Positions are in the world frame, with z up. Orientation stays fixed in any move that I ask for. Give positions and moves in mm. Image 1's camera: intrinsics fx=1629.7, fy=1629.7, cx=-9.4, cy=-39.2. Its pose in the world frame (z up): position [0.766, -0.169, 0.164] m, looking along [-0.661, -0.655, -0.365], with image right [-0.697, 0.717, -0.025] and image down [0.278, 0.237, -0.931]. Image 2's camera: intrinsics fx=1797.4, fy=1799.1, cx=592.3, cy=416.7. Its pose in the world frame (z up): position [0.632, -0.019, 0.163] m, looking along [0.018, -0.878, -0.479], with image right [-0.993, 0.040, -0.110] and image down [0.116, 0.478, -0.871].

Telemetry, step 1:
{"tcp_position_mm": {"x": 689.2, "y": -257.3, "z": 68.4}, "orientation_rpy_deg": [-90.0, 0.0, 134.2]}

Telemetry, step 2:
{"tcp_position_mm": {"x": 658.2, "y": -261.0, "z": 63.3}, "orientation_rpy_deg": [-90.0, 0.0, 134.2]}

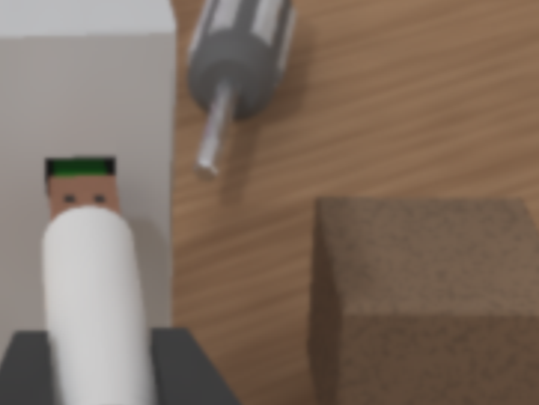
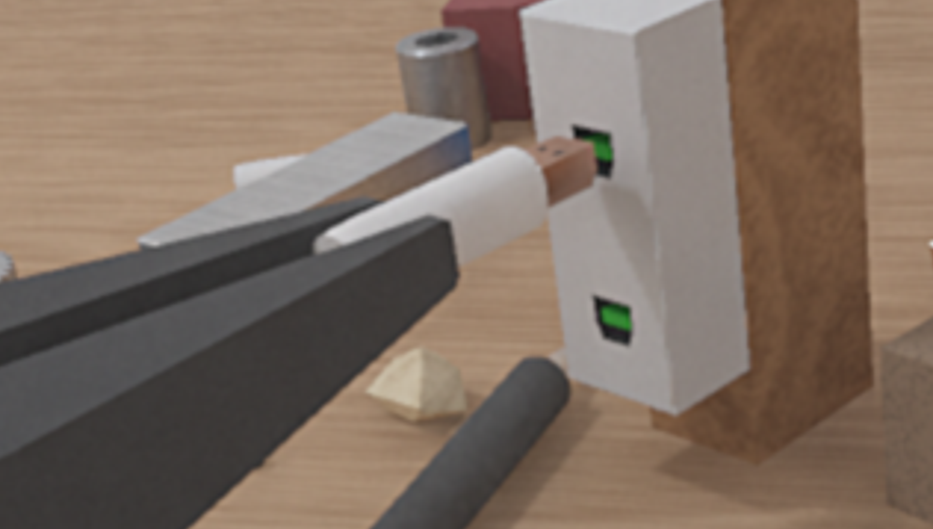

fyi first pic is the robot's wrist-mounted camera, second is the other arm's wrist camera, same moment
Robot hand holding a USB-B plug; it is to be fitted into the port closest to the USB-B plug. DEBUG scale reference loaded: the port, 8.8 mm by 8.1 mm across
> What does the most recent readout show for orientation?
[-90.0, 0.0, 134.2]
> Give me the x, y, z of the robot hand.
{"x": 658.2, "y": -261.0, "z": 63.3}
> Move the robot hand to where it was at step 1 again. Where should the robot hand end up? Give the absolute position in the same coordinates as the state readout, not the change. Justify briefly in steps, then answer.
Now at {"x": 658.2, "y": -261.0, "z": 63.3}
Move by {"x": 31.0, "y": 3.7, "z": 5.1}
x: 658.2 + 31.0 = 689.2
y: -261.0 + 3.7 = -257.3
z: 63.3 + 5.1 = 68.4
Final answer: {"x": 689.2, "y": -257.3, "z": 68.4}
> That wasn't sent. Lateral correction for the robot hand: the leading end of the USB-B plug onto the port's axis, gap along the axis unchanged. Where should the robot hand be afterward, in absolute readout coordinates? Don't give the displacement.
{"x": 658.2, "y": -261.0, "z": 63.5}
